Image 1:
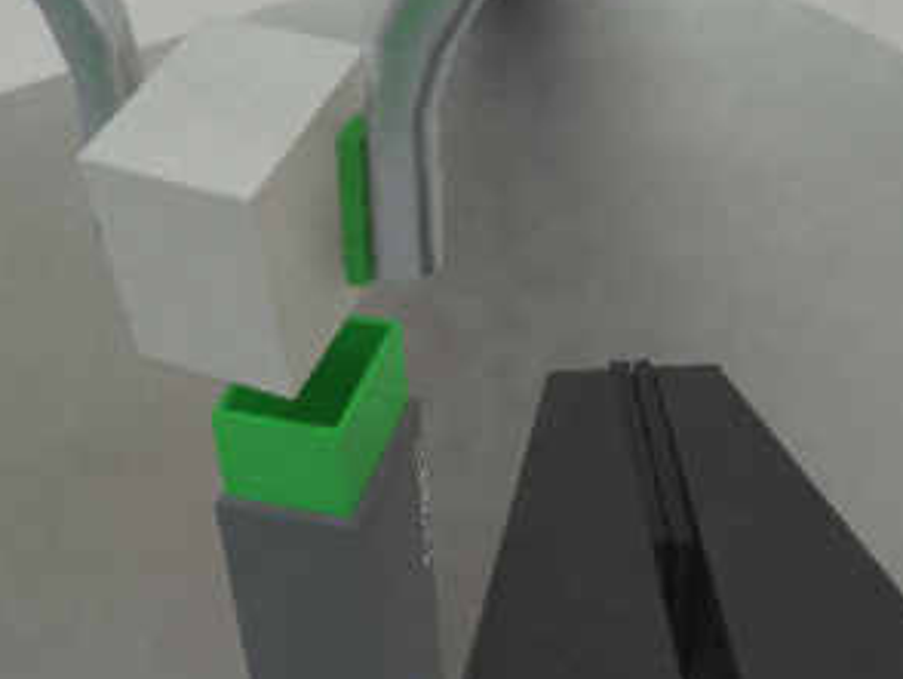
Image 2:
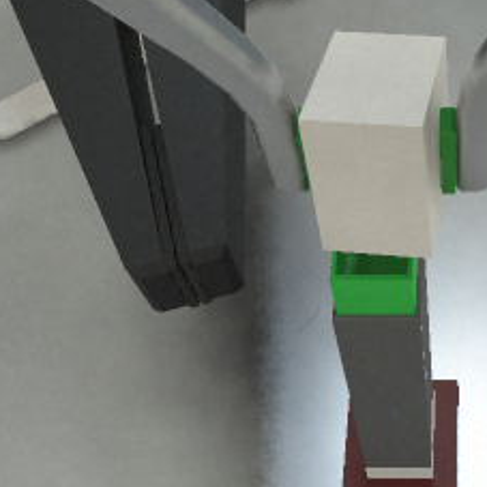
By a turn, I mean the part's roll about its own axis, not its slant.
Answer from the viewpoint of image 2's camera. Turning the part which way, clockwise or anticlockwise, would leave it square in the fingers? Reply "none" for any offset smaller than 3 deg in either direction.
anticlockwise

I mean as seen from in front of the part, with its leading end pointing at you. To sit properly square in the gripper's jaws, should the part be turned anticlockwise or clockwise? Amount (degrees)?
clockwise, 7.4 deg

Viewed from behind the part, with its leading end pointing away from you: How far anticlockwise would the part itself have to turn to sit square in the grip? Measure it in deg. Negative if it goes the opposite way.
7.4

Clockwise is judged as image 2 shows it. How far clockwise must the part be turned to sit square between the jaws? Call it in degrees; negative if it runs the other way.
-7.4
